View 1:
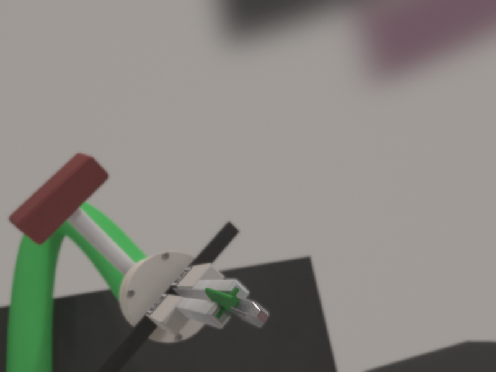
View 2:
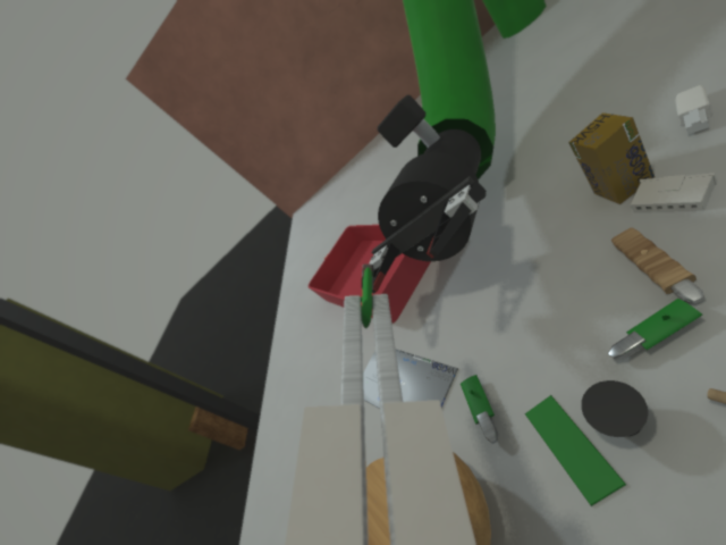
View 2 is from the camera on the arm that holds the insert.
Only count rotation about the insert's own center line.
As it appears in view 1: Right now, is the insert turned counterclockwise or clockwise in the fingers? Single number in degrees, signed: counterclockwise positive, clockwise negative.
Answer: +4
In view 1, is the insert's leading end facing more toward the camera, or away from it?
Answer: Toward
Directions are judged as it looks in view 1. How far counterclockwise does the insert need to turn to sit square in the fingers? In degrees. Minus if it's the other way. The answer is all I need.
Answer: -4
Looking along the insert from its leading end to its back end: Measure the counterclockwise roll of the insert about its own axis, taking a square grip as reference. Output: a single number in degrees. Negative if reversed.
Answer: +4
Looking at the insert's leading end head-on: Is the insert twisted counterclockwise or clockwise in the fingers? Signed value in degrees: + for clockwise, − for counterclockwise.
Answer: -4
